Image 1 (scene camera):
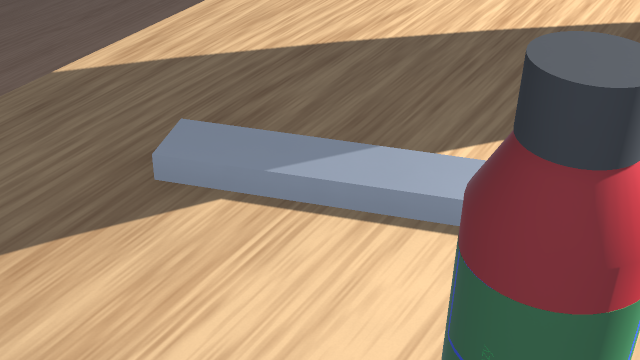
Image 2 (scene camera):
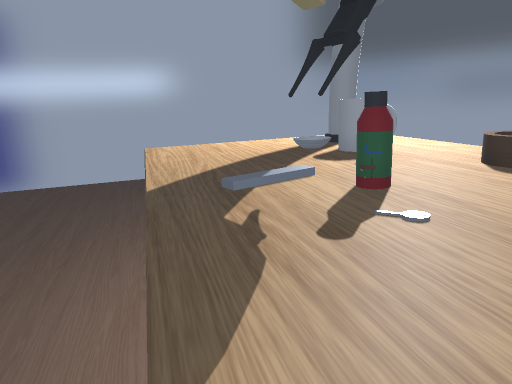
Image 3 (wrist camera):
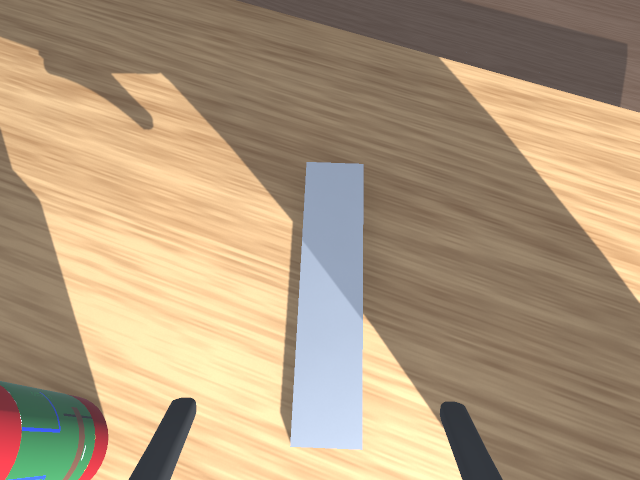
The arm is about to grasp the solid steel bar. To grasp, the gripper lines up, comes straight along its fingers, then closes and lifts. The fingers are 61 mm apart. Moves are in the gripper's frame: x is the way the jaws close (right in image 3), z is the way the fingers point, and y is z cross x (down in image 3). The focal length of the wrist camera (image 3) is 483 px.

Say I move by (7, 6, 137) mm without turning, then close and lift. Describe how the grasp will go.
It slips out of the fingers as they lift.
